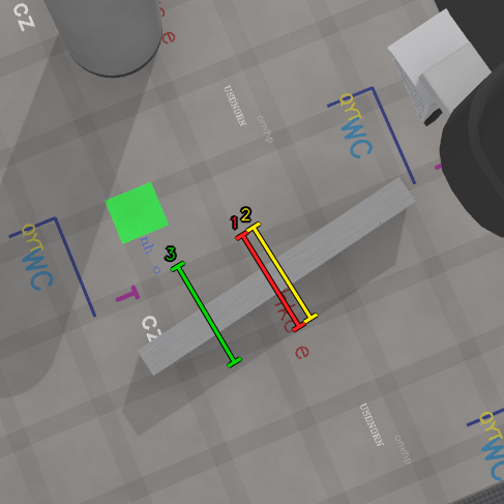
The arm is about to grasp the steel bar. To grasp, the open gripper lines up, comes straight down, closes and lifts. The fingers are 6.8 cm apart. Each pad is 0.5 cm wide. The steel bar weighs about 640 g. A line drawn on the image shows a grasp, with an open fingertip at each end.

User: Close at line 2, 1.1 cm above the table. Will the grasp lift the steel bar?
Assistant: Yes.
